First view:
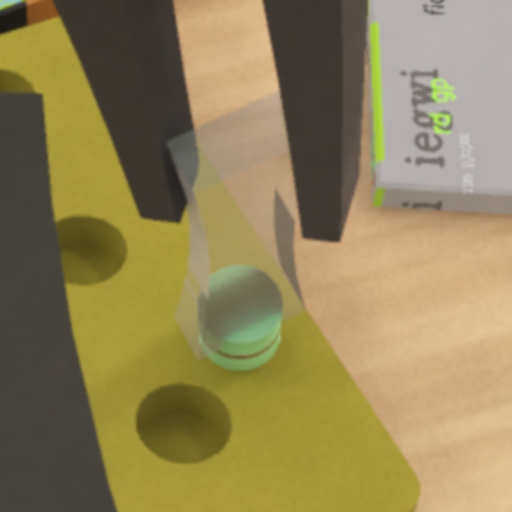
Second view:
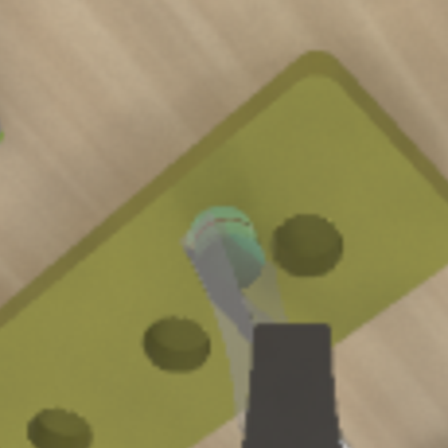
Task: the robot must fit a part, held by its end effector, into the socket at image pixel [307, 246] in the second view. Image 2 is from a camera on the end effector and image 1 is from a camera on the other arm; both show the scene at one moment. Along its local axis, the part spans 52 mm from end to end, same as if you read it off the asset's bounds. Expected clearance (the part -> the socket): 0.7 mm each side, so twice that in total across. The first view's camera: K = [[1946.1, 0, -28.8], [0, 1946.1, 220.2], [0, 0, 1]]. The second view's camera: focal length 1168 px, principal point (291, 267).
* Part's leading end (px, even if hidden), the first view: (239, 333)
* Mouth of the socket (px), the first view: (183, 422)
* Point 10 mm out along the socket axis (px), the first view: (188, 375)
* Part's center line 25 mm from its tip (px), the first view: (241, 251)
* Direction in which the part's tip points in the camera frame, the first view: [0.11, 0.43, 0.90]
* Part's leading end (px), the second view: (220, 232)
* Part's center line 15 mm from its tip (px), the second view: (238, 281)
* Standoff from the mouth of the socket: 1.7 mm
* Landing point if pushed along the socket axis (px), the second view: (221, 227)
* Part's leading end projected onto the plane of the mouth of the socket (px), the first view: (238, 342)

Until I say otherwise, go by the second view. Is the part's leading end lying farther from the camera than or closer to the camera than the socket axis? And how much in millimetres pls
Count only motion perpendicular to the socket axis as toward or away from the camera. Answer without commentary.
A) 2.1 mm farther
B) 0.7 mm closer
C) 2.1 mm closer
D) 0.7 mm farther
C

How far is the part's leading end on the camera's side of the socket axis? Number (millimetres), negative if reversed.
2.1

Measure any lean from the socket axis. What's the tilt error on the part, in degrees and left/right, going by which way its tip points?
15° left

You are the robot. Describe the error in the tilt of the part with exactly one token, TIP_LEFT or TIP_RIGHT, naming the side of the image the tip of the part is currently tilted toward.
TIP_LEFT
